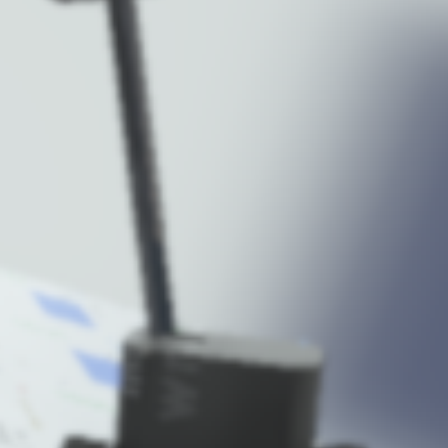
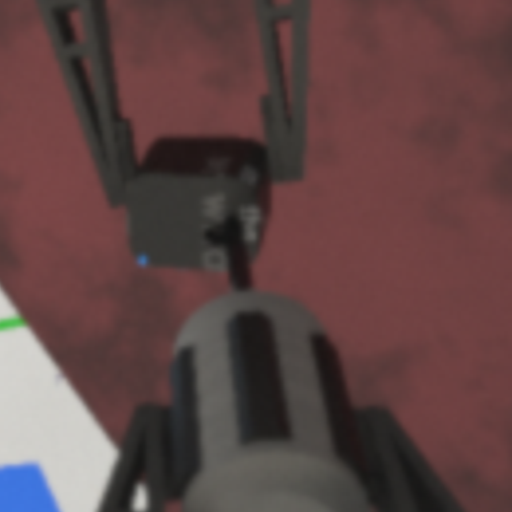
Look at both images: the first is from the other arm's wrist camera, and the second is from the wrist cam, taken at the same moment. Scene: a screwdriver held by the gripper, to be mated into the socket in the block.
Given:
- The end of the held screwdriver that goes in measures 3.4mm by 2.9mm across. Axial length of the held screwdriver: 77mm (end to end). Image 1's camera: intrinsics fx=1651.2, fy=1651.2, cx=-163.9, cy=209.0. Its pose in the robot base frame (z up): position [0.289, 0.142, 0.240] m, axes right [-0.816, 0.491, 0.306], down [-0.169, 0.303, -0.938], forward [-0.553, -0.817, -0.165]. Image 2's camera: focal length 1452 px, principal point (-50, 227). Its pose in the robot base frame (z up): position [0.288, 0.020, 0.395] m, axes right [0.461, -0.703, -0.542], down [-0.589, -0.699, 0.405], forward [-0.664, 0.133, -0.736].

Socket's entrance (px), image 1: (187, 338)
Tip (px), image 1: (162, 335)
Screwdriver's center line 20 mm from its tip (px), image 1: (139, 148)
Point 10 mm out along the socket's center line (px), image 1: (195, 245)
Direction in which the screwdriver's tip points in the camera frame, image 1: [0.13, 0.99, 0.02]
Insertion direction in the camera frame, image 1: [-0.06, 0.99, 0.10]
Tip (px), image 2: (232, 223)
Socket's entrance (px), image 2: (218, 236)
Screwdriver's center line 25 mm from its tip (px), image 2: (244, 302)
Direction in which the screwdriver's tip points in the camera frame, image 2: [0.11, -0.44, 0.89]
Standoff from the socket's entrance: 0.4 mm
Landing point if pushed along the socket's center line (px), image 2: (233, 221)
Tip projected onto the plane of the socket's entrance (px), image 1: (162, 339)

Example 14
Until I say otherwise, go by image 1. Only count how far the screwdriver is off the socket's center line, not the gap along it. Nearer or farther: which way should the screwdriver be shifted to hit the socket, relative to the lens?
Farther

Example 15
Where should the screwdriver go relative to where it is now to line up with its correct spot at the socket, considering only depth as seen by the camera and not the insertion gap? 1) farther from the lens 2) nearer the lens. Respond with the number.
1

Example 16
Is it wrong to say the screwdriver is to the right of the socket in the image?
Yes

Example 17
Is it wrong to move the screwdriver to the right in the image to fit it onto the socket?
No

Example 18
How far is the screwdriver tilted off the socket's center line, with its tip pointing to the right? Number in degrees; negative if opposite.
12

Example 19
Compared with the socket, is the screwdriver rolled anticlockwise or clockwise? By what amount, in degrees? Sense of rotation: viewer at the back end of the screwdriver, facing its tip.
Hard to tell from this view: probably between 44° clockwise and 3° anticlockwise. A closer look or another angle would help.

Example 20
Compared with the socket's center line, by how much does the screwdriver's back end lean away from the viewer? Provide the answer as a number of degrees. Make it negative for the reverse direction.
2

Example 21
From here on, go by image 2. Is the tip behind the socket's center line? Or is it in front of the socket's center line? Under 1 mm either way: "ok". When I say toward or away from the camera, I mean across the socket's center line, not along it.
In front

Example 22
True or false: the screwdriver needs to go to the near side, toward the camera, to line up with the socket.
False

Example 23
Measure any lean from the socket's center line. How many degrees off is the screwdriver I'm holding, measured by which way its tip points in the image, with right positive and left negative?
-11°

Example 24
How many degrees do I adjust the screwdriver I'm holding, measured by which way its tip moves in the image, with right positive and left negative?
11°

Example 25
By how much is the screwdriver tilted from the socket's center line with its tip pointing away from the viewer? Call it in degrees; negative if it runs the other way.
3

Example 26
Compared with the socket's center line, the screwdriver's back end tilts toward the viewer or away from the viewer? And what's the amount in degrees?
Toward, 3°
